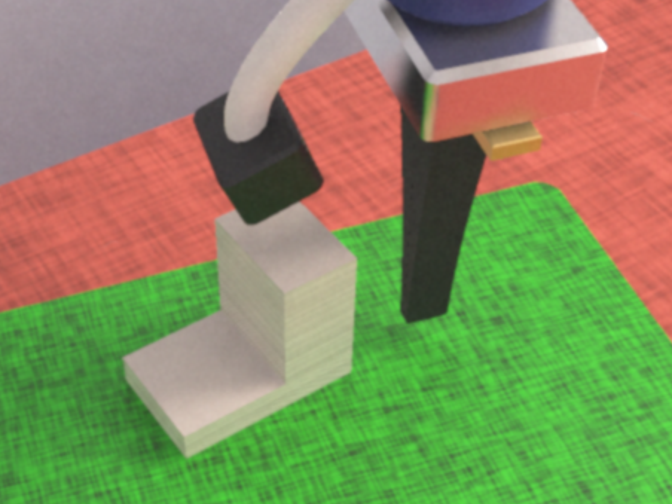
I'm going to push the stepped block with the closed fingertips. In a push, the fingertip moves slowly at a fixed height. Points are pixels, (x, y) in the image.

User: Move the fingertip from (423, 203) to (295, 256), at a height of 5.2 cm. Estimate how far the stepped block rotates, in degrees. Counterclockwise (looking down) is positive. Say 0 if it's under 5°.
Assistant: 0

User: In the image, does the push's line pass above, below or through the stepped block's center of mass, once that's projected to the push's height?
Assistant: Through it

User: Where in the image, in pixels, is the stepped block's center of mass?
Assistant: (266, 317)

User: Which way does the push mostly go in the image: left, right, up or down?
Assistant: left
